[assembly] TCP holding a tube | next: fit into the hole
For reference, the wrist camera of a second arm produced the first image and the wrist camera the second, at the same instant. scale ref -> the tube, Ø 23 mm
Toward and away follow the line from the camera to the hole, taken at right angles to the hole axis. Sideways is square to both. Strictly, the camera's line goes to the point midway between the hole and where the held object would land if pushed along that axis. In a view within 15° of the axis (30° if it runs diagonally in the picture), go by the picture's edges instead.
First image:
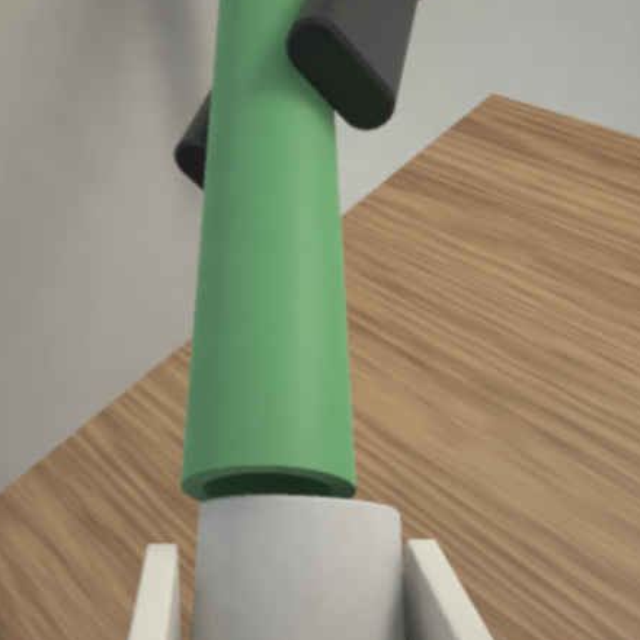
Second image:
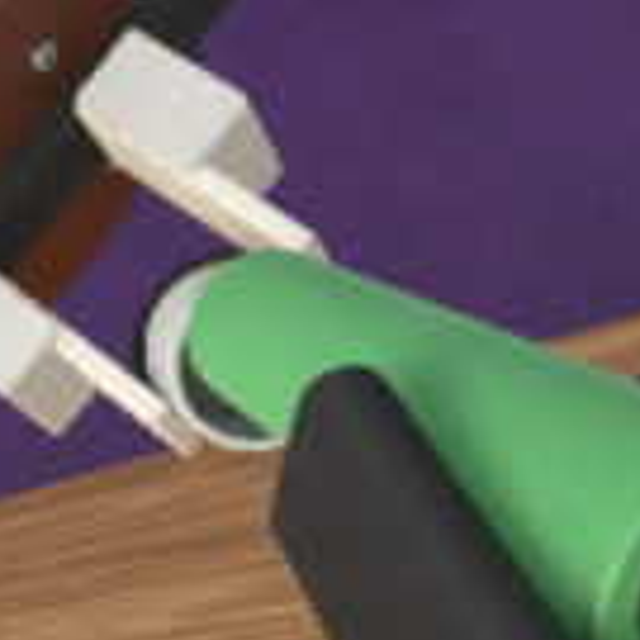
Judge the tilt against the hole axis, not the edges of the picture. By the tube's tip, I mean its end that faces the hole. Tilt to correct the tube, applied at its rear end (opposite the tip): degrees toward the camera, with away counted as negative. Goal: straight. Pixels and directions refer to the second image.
7°

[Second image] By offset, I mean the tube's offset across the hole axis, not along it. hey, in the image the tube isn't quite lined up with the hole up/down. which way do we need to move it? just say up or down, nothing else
down
